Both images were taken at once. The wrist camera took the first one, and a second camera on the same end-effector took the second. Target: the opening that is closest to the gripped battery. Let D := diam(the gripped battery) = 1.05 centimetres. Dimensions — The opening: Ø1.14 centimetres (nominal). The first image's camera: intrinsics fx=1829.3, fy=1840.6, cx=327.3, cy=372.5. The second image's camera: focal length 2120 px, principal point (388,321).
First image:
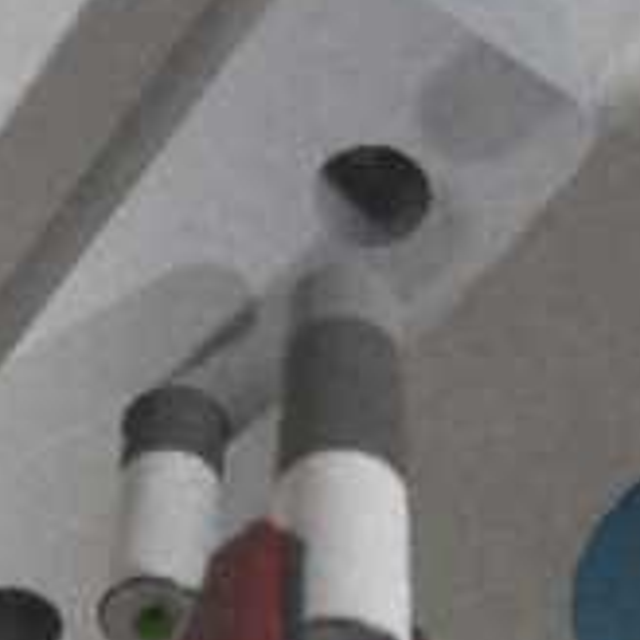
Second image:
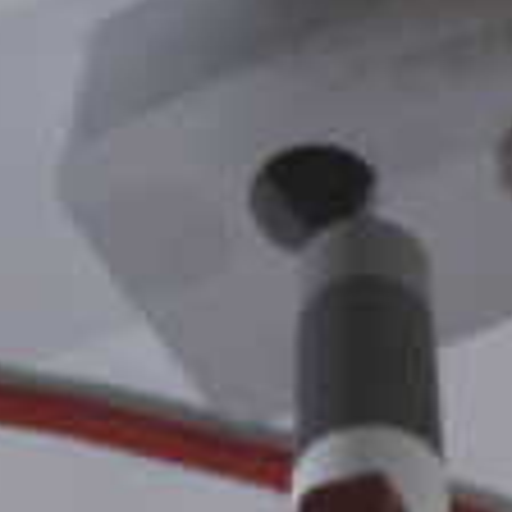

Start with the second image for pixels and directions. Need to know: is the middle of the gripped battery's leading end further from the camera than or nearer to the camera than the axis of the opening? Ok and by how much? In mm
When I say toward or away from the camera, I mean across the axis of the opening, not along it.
nearer, 2 mm
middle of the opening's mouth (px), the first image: (370,197)
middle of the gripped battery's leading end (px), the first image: (343,309)
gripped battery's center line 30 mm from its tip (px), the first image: (339,537)
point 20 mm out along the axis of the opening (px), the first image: (373,320)
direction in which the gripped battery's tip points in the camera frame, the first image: [0.02, -0.61, 0.79]
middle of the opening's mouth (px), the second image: (317,201)
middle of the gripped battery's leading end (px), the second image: (364,270)
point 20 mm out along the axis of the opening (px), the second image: (312,344)
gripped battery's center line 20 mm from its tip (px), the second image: (368,431)
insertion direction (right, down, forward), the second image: [-0.01, -0.59, 0.81]
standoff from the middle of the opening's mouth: 13 mm
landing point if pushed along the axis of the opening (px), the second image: (363,179)
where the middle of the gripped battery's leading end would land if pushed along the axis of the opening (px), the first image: (343,230)
